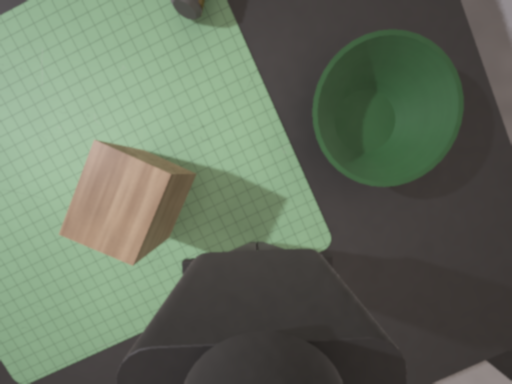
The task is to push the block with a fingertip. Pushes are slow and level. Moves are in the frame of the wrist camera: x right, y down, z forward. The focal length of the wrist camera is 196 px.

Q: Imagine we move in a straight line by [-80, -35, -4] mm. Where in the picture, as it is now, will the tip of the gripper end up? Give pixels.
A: [161, 202]

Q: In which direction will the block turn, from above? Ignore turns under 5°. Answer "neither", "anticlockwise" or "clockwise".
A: neither

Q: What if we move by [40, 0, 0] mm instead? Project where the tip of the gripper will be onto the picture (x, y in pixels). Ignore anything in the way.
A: [303, 243]

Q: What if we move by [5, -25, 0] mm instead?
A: [262, 214]
